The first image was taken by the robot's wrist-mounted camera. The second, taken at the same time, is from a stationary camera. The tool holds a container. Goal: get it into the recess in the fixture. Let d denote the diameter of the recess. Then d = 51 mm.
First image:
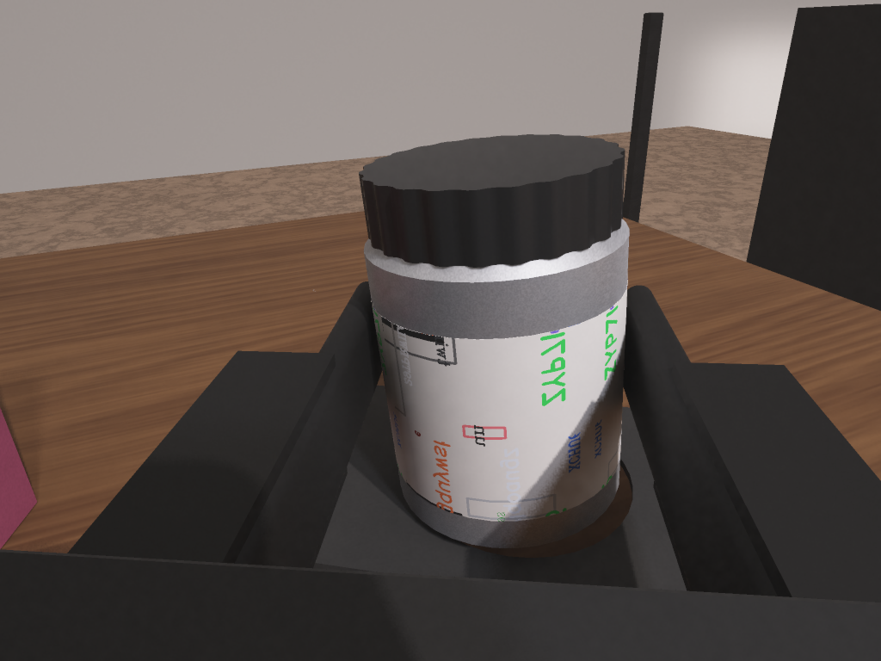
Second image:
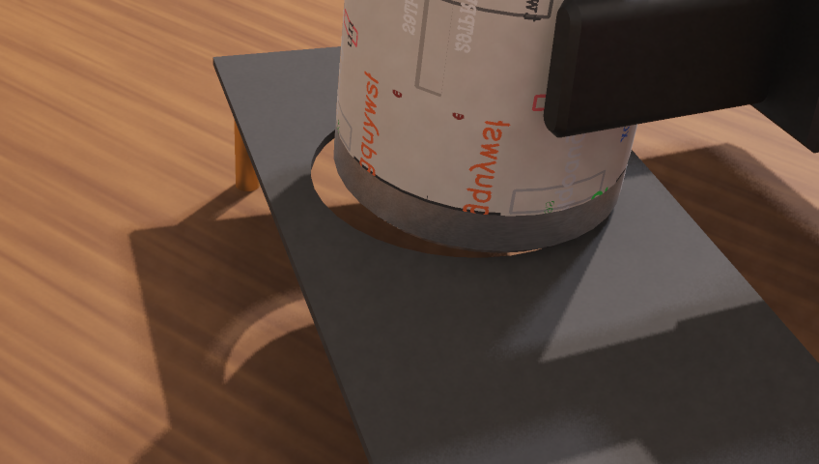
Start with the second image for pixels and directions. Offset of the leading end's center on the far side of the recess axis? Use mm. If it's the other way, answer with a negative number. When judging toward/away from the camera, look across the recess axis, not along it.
-1.5
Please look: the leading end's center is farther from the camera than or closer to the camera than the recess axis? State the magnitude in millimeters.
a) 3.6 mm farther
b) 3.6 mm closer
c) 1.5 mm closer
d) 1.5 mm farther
c
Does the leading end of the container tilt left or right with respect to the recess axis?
Left
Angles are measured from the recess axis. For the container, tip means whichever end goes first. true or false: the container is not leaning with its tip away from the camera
false
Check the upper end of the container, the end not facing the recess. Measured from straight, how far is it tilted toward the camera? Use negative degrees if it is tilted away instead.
3.3°
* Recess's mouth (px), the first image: (519, 474)
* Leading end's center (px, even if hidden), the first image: (507, 473)
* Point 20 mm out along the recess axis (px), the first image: (522, 401)
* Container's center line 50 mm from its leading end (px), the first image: (495, 269)
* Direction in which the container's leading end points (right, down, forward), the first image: [0.10, 0.89, 0.44]
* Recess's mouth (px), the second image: (457, 172)
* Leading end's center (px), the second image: (476, 169)
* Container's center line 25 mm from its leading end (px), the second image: (496, 41)
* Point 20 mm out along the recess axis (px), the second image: (467, 68)
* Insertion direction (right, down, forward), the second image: [-0.06, 0.83, 0.56]
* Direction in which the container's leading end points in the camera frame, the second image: [-0.10, 0.79, 0.61]
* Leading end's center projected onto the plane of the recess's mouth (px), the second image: (475, 178)
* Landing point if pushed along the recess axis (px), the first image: (507, 479)
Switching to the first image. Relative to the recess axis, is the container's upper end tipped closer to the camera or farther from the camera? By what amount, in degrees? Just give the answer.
Closer, 0.8 deg
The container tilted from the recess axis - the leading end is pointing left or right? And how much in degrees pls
Right, 4.1 deg
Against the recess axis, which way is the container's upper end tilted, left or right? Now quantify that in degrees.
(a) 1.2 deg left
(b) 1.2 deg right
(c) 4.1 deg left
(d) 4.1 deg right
c
